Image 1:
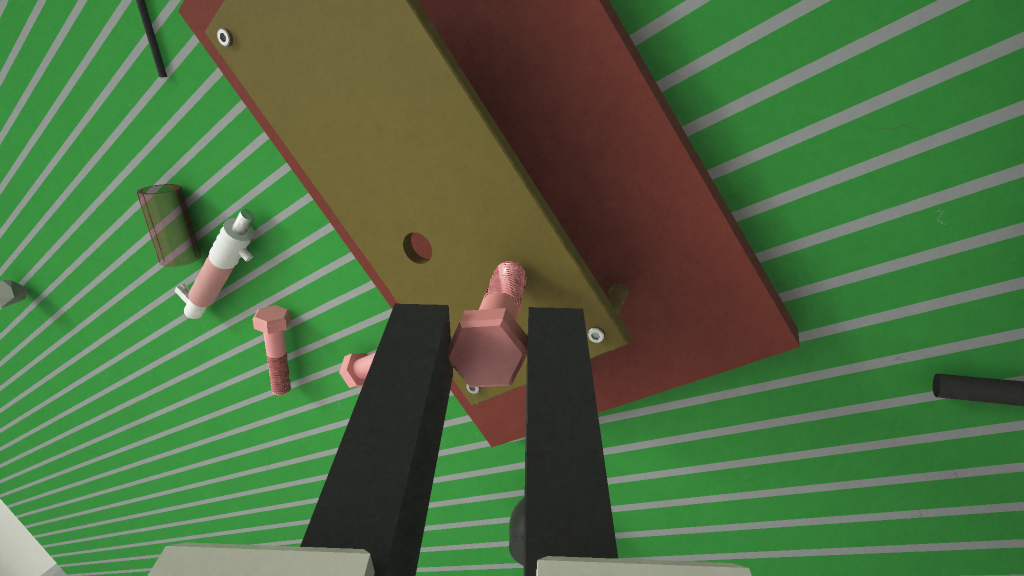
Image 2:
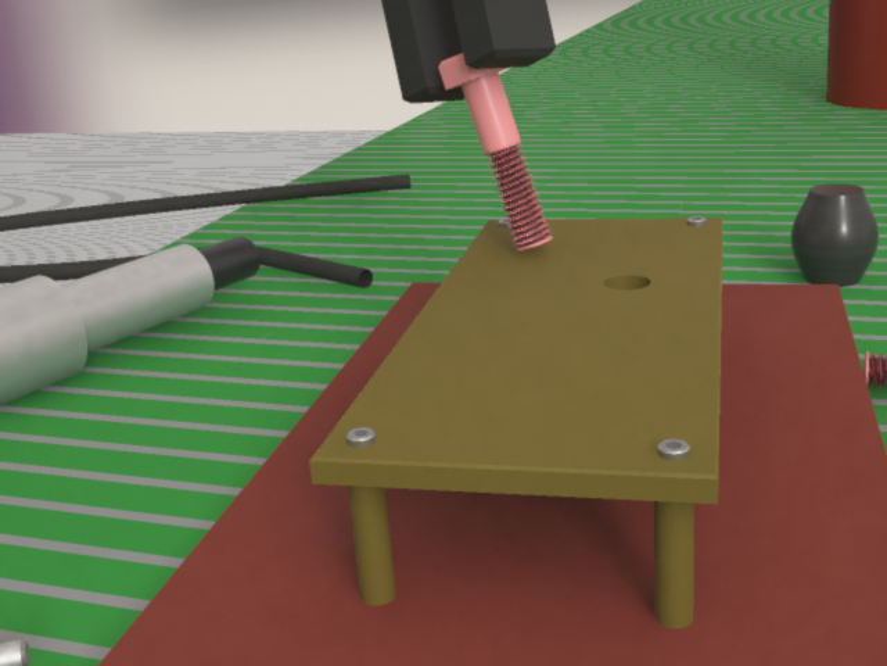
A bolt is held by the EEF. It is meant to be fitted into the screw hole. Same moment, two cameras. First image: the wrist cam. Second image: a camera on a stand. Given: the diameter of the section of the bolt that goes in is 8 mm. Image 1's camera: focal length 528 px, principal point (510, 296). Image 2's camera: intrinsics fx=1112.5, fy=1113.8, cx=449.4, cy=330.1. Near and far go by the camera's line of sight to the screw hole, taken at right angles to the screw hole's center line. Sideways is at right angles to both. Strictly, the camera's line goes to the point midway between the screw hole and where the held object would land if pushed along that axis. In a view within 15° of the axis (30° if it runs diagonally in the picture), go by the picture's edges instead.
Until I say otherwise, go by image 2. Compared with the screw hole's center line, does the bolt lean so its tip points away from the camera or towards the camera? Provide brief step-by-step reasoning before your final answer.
If it were straight, the bolt would be seen about 74° from end-on
It's seen about 83° from end-on
Its rear end leans 83 - 74 = 9° away from the camera, so its tip points towards the camera
So: towards
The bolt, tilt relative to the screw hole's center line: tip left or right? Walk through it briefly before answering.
Tip at (534, 244)
30 mm back along its center line: (487, 101)
If it were straight, that would be at (527, 94)
The difference has a component of 42.3 px left
At about 5.13 px/mm, that's 42.3 / 5.13 = 8.2 mm
Its rear end leans asin(8.2 / 30) = 16° that way, so its tip points right
So: right
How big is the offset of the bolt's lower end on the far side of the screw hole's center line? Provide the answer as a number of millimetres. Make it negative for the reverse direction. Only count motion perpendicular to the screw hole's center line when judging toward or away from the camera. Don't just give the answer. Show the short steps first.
Image 2: tip at (534, 244), screw hole at (627, 282)
Image 1: tip at (510, 276), screw hole at (417, 248)
Let g be the gap along the axis, d the offset away from image 2's camera, and s the offset to the right in image 2
s ≈ -17.5 mm
In image 2 it looks 8.1 mm out along the axis: 0.95 g + 0.31 d + 0.01 s = 8.1
In image 1 it looks 17.1 mm across the axis (down is positive): 0.99 d + 0.15 s = 17.1
Solving: g = 2.2 mm, d = 19.9 mm
So: 19.9
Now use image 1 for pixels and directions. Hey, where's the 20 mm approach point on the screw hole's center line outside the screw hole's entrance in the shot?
(369, 279)
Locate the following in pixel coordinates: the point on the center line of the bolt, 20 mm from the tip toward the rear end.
(499, 309)
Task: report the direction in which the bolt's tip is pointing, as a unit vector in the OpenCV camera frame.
[0.10, -0.37, 0.92]
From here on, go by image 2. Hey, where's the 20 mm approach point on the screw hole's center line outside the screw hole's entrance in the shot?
(625, 175)
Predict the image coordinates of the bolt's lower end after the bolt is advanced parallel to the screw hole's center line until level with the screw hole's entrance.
(535, 254)
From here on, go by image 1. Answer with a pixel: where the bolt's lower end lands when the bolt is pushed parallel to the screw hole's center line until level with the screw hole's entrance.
(513, 273)
